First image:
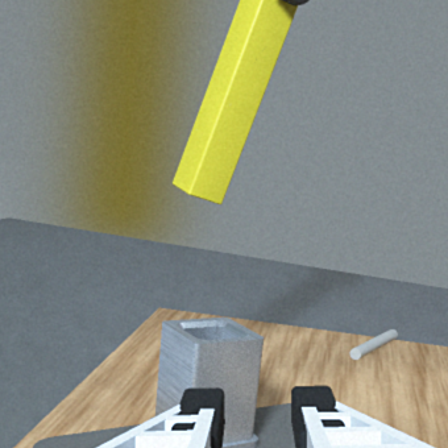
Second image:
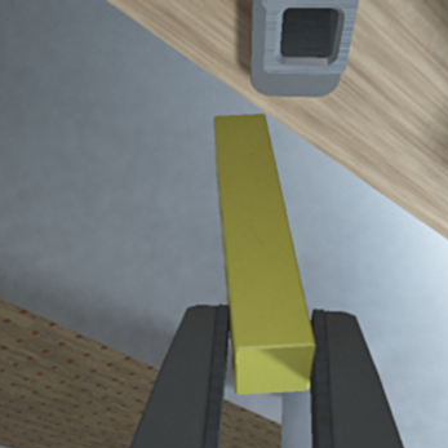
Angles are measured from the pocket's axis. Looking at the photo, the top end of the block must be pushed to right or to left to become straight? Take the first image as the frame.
left
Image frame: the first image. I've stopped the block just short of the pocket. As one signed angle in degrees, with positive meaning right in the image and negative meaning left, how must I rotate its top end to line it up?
-16°
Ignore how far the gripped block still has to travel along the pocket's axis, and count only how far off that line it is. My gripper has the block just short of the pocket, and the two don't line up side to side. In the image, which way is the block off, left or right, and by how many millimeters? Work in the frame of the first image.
Left, 10.2 mm
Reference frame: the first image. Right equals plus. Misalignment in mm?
-10.2 mm
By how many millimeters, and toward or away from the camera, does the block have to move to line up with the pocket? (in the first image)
17.1 mm toward the camera.
